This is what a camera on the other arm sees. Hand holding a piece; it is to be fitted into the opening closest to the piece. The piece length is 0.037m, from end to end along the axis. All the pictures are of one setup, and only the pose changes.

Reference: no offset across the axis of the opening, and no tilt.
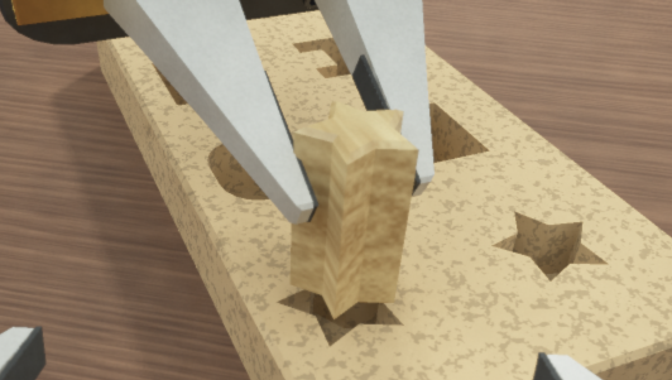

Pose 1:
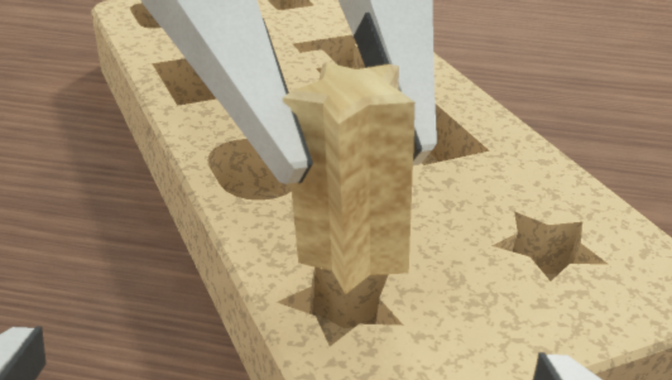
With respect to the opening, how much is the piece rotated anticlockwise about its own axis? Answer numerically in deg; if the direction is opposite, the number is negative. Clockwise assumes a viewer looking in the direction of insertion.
0
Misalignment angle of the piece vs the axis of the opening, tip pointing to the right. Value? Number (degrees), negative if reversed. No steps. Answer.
6
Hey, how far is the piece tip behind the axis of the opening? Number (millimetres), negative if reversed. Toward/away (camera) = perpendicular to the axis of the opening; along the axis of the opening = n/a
-2
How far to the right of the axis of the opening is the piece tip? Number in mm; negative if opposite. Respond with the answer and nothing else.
2
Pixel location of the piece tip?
(355, 260)

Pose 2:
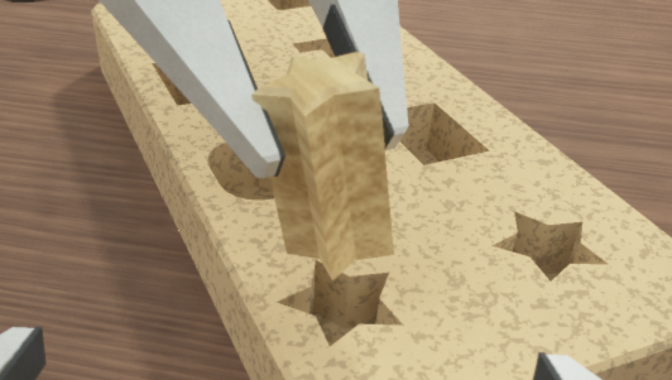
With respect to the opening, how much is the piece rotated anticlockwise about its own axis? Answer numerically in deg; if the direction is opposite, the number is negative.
1
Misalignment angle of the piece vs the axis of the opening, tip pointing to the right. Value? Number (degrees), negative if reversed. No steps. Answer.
11
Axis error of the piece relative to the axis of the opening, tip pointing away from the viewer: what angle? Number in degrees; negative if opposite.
2
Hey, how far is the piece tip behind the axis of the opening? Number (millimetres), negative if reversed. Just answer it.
2
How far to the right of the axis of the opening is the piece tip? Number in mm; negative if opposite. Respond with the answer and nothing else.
-1
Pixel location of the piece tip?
(342, 246)

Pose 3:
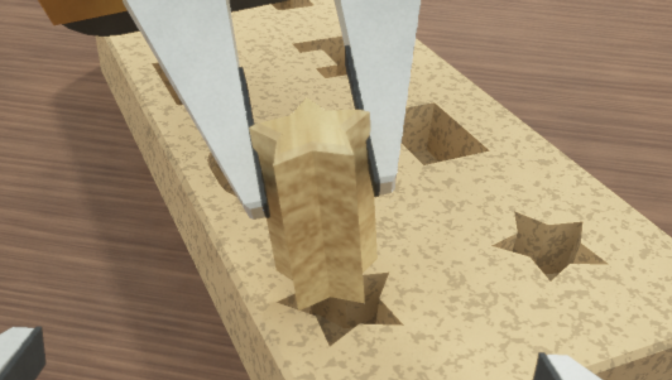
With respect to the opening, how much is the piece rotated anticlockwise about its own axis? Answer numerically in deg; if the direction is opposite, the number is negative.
-20
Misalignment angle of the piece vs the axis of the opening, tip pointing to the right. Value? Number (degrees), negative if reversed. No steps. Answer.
8
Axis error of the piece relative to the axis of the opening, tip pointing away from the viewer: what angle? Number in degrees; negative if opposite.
3
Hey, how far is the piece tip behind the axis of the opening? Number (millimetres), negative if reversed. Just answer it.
2
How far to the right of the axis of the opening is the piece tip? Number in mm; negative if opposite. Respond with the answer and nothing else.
-3
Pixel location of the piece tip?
(328, 279)

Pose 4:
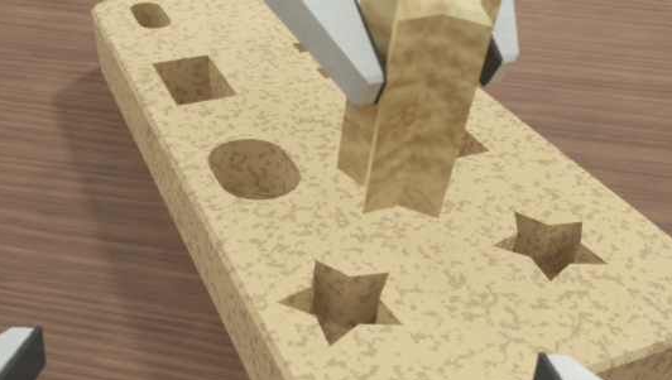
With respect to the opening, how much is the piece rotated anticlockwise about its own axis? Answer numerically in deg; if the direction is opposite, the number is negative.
-23
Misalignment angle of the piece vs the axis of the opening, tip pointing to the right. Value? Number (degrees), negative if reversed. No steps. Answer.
-3
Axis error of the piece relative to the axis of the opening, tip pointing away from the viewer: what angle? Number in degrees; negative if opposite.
5
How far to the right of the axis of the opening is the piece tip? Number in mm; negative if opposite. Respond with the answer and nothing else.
7
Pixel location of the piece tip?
(395, 187)

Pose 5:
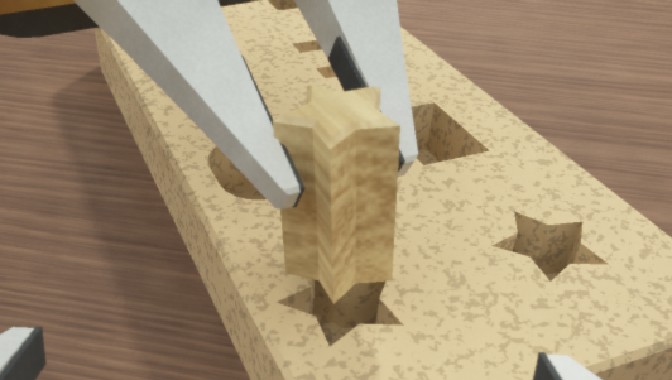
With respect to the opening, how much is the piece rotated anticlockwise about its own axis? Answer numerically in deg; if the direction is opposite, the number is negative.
4
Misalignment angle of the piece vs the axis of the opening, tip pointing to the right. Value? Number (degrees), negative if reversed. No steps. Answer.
4
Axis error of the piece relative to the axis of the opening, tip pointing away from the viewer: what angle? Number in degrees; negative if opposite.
2
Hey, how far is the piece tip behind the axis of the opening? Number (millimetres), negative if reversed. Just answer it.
2
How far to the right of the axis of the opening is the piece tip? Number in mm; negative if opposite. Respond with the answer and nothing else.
-1
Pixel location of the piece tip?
(340, 269)

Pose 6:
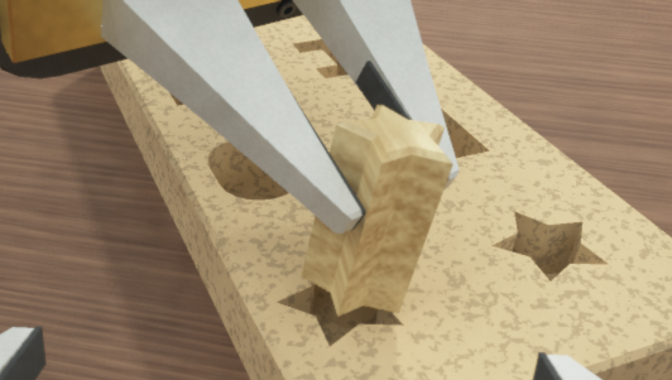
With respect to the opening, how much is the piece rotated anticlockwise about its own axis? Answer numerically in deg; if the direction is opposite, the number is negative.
-8
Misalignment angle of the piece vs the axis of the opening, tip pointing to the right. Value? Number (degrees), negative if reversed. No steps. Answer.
-8
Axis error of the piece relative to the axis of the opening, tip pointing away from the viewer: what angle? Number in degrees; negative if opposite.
-2
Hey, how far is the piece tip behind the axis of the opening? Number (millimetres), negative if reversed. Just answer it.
1
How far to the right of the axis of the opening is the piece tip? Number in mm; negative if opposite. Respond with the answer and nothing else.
2
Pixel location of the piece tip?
(353, 288)

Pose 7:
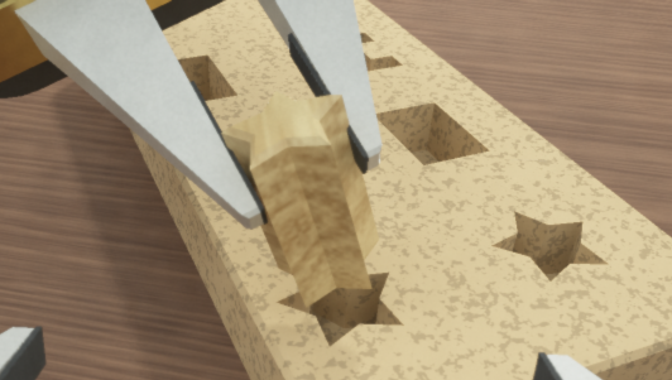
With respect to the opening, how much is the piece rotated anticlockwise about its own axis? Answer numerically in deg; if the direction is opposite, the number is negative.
-16
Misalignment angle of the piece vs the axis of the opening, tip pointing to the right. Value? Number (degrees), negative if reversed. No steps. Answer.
16
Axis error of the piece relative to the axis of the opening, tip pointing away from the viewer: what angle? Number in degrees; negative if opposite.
8
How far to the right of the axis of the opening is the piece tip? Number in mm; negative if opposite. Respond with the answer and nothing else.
-3
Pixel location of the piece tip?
(332, 269)
